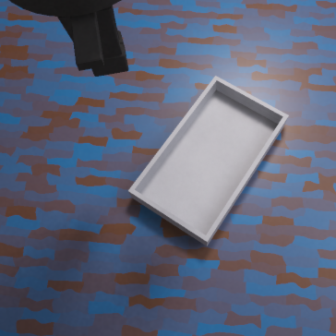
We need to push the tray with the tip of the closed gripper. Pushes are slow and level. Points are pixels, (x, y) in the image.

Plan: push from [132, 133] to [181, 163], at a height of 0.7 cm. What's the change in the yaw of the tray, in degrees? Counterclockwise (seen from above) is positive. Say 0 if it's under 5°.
17
